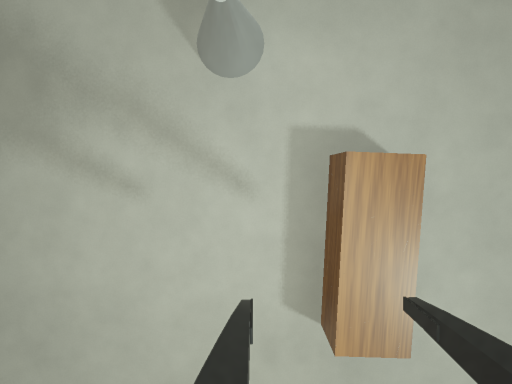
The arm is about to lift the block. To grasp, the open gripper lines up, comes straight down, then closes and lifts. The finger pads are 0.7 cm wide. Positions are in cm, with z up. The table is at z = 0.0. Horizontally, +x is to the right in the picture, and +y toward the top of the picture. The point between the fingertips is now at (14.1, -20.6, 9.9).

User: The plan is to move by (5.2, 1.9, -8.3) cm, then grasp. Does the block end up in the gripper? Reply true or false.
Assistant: true
